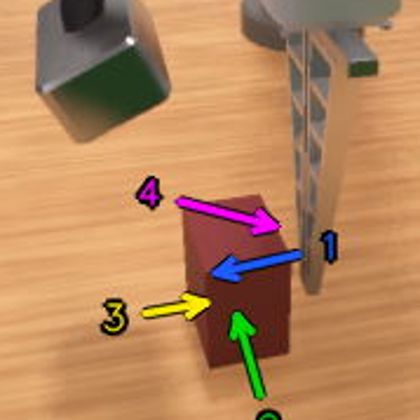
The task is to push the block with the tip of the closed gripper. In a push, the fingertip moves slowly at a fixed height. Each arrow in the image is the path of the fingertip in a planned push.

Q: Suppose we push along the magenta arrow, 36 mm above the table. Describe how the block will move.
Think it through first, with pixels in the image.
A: The push goes from (180, 201) to (274, 226).
In the image, it goes mostly right.
The center of mass is at (235, 279). Projected to the push's height, it's at (234, 253).
The push's line passes above the center of mass.
Pushing right, above the center of mass, turns it clockwise.
Answer: It slides, and turns clockwise by about 35° (seen from above).
